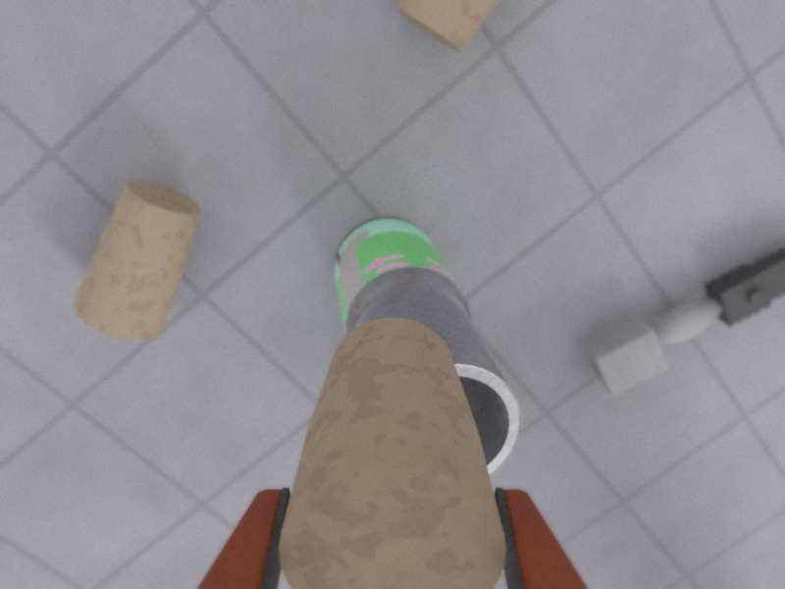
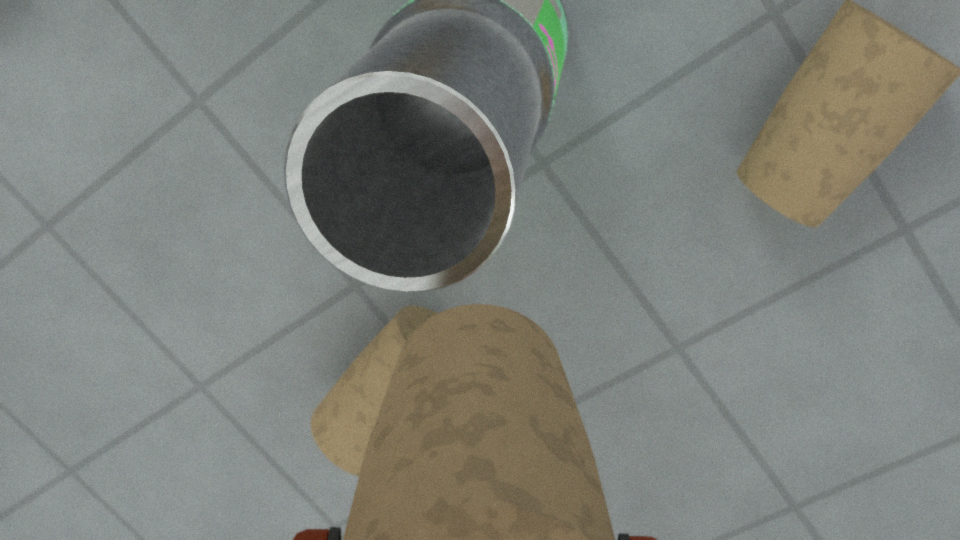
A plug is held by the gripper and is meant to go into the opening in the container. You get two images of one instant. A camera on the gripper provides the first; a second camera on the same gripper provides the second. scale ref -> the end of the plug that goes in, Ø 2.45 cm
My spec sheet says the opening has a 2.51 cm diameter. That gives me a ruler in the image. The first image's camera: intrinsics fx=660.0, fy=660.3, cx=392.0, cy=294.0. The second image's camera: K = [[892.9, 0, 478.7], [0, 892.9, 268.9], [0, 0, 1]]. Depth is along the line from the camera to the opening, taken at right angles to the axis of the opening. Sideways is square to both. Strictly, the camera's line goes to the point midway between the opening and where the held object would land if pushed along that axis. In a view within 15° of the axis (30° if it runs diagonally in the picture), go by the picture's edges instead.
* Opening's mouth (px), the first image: [447, 431]
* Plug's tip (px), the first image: [392, 372]
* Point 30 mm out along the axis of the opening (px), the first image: [489, 542]
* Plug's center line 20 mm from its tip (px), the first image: [392, 447]
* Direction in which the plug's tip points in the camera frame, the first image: [0.00, -0.42, 0.91]
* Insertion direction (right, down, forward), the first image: [-0.14, -0.39, 0.91]
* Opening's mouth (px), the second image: [397, 189]
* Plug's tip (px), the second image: [479, 377]
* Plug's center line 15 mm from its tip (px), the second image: [479, 450]
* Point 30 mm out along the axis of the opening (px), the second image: [328, 302]
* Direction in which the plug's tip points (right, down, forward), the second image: [0.00, -0.42, 0.91]
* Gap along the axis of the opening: 10 mm
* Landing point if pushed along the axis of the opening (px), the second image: [489, 336]
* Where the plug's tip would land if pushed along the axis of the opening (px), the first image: [384, 344]
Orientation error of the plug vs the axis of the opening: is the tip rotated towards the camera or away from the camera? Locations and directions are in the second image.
Away
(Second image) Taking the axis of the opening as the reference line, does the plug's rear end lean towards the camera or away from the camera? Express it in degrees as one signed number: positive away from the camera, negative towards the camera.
-4
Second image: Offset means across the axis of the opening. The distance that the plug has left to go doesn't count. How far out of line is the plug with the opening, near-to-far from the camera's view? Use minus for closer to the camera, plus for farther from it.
+15 mm
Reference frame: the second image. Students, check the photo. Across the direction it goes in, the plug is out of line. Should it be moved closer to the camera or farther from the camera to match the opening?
Closer
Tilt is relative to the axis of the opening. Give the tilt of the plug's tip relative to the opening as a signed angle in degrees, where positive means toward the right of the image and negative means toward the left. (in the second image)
-7°
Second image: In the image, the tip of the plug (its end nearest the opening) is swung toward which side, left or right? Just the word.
left
